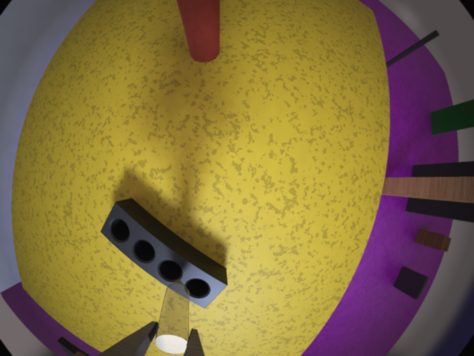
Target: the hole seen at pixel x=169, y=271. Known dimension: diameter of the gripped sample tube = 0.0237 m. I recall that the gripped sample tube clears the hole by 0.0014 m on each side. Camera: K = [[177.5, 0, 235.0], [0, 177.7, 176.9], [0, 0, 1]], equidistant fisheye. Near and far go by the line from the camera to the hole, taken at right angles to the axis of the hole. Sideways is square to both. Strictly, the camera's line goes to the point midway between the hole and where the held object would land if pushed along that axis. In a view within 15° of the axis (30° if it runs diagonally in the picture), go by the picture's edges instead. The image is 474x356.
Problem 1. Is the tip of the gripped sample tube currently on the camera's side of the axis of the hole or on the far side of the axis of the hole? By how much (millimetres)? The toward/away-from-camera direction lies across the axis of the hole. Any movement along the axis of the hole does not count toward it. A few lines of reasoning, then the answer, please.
Leading end at [178, 282], hole at [169, 271]
Gap along the axis ≈ 8.8 mm
Pushed straight in, it lands at [180, 278]
Its miss has a component of 1.5 px away from the camera
Scale that way ≈ 0.69 px/mm
Offset = 1.5 / 0.69 = 2.2 mm
=> far side, 2.2 mm
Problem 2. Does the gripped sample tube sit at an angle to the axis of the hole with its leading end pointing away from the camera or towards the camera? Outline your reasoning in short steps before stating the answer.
If it were straight, the gripped sample tube would be seen about 36° from end-on
It's seen about 33° from end-on
Its back end leans 36 - 33 = 3° towards the camera, so its leading end points away from the camera
=> away
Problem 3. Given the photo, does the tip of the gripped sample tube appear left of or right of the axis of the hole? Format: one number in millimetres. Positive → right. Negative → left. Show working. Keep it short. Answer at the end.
Leading end at [178, 282], hole at [169, 271]
Gap along the axis ≈ 8.8 mm
Pushed straight in, it lands at [180, 278]
Its miss has a component of 12.4 px right
Scale that way ≈ 0.89 px/mm
Offset = 12.4 / 0.89 = 13.9 mm
=> +13.9
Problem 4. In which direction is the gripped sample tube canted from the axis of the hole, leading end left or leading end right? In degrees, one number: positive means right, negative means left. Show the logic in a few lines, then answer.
Leading end at [178, 282]
50 mm back along its center line: [175, 311]
If it were straight, that would be at [168, 311]
The difference has a component of 6.5 px right
At about 1.19 px/mm, that's 6.5 / 1.19 = 5.5 mm
Its back end leans asin(5.5 / 50) = 6° that way, so its leading end points left
=> -6
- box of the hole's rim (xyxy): [159, 261, 181, 280]
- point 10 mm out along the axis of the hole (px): [167, 275]
